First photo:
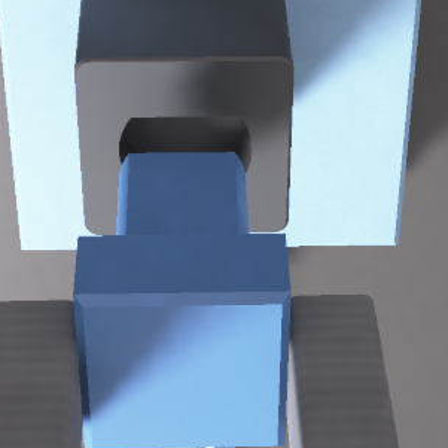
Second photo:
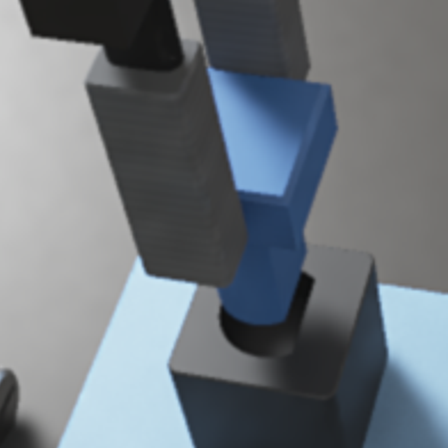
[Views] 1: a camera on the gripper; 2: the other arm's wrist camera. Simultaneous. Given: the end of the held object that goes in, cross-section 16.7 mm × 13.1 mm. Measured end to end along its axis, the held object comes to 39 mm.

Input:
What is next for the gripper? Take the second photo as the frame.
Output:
It's lined up and straight, so slide it straight in.
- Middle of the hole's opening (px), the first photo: (185, 151)
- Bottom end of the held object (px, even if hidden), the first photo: (182, 179)
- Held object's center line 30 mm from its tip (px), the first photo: (183, 327)
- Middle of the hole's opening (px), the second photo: (272, 310)
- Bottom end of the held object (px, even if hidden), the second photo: (268, 283)
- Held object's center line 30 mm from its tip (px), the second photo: (242, 167)
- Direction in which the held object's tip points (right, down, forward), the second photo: [0.08, 0.72, 0.69]
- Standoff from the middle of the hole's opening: 7.0 mm
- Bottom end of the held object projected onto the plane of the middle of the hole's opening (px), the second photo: (274, 308)
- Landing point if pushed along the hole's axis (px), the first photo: (182, 150)
